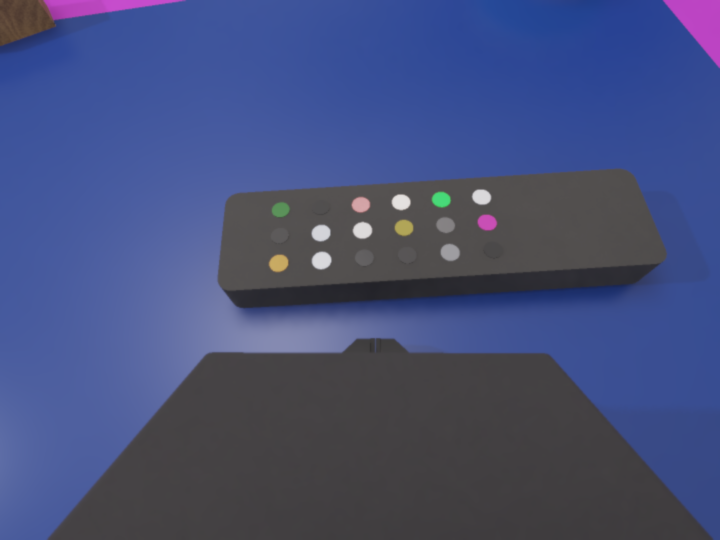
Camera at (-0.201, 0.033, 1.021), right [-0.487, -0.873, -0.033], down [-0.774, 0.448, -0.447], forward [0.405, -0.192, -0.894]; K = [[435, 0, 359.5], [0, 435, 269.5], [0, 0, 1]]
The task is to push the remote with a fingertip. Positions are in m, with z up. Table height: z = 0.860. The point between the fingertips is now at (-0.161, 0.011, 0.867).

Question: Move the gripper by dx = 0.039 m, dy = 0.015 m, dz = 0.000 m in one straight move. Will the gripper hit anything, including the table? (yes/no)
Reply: yes
